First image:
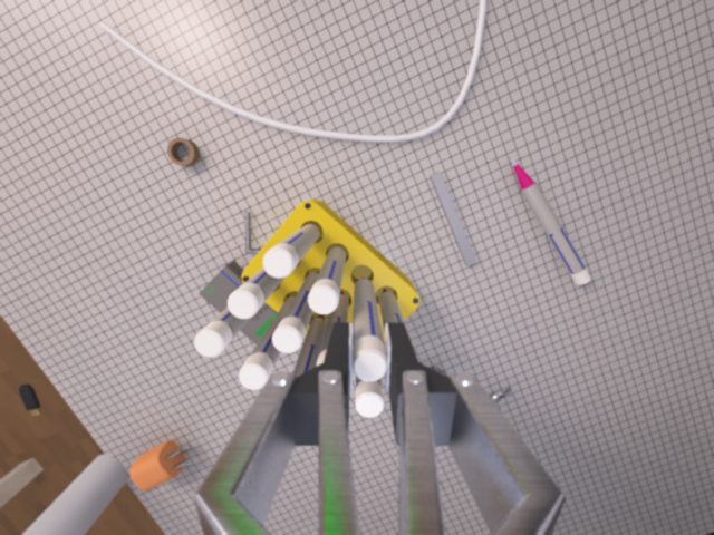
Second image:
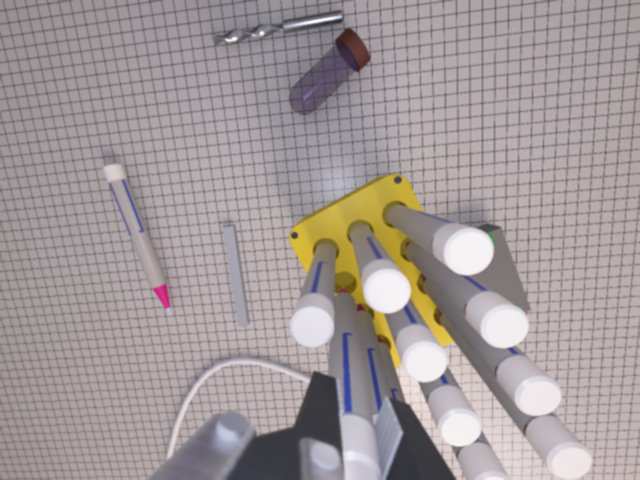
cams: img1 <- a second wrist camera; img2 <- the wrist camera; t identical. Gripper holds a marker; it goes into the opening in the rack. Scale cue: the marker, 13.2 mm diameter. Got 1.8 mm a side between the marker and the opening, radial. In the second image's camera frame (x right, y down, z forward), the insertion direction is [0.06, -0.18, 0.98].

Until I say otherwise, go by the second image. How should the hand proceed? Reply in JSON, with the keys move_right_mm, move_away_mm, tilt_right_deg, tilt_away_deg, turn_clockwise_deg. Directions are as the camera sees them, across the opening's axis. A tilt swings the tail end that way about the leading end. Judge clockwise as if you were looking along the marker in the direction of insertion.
{"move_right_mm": 0.8, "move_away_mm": -0.1, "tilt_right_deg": 0, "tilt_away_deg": 0, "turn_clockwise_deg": 0}
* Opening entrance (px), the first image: [362, 276]
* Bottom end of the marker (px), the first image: [363, 277]
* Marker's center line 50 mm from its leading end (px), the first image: [364, 299]
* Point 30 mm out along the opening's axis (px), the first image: [362, 287]
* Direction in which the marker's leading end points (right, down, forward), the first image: [0.00, -0.23, 0.97]
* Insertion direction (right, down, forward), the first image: [0.00, -0.23, 0.97]
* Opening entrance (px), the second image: [343, 283]
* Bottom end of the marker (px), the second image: [342, 287]
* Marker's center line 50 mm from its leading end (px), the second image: [344, 322]
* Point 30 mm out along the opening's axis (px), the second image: [345, 301]
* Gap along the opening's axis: 6 mm
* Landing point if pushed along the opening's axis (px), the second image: [342, 284]
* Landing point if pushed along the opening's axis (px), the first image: [363, 275]
